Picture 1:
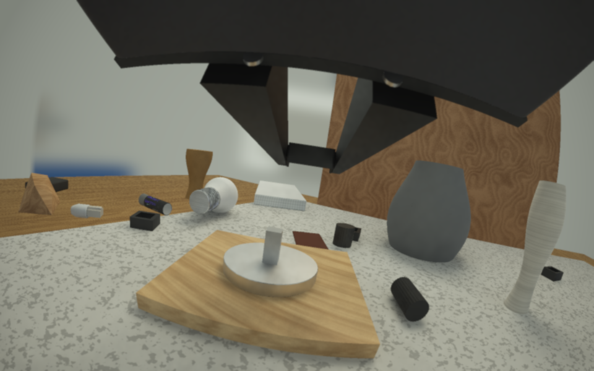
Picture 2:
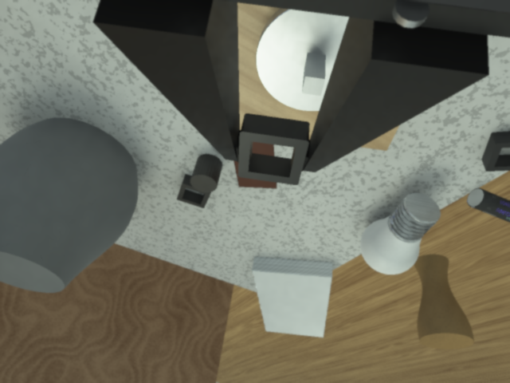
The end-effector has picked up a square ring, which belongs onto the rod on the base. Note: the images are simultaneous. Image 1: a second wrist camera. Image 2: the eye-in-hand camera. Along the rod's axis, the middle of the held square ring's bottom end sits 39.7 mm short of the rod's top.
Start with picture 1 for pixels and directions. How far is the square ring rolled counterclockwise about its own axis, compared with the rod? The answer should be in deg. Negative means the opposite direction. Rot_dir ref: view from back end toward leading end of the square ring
0
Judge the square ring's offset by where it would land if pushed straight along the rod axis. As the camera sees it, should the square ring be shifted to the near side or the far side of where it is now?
the far side
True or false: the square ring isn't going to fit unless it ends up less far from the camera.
False
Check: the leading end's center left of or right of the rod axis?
Right
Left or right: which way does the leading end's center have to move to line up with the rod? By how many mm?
13.9 mm left
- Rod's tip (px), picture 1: [274, 229]
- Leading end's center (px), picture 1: [309, 165]
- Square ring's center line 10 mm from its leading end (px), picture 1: [312, 147]
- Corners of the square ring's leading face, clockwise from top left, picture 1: [285, 162], [290, 161], [329, 167], [332, 169]
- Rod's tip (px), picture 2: [313, 86]
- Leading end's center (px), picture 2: [273, 141]
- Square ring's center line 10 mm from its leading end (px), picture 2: [271, 159]
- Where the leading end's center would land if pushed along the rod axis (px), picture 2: [282, 81]
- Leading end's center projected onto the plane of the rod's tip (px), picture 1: [298, 233]
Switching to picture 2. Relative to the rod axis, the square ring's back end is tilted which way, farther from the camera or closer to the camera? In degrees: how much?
0 degrees
